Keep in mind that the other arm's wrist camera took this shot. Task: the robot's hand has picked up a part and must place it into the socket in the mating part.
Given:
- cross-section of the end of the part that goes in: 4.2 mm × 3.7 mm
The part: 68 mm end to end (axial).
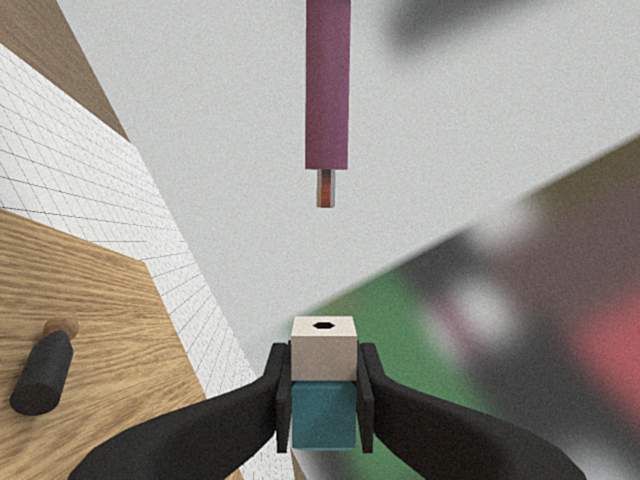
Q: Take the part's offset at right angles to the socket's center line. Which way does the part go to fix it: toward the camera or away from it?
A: Toward the camera, 6.6 mm.
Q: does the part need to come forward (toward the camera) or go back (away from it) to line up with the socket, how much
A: forward, 6.6 mm
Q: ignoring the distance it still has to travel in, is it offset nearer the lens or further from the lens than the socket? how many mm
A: further from the lens, 6.6 mm
